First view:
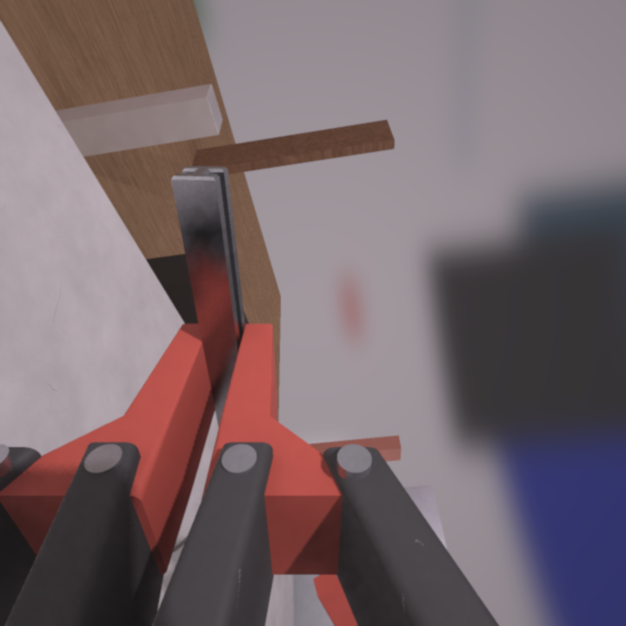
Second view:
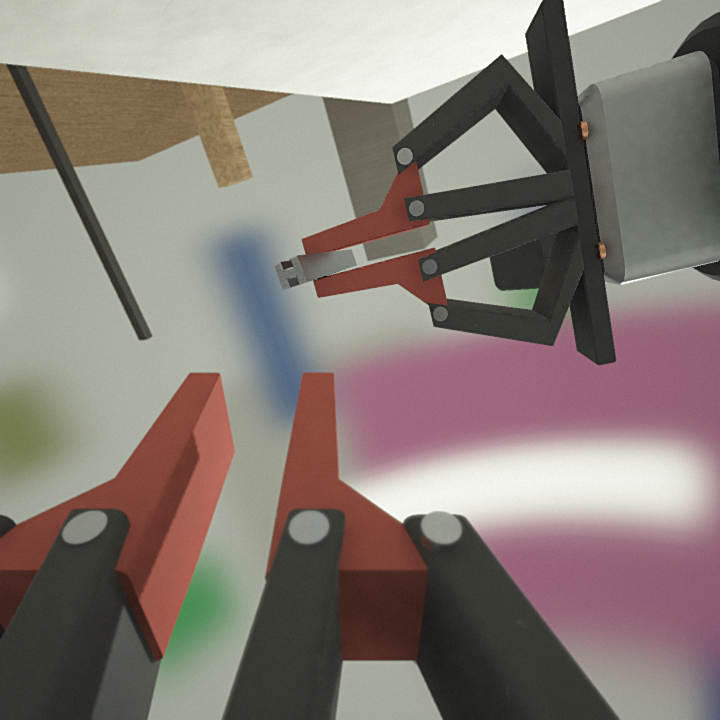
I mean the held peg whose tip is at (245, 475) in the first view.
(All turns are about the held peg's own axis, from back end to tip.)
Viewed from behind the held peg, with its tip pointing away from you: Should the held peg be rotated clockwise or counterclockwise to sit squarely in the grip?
counterclockwise

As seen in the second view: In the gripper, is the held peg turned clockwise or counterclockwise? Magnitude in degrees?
counterclockwise, 5°

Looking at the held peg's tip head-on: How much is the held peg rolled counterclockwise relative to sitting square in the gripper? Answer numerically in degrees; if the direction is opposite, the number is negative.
5
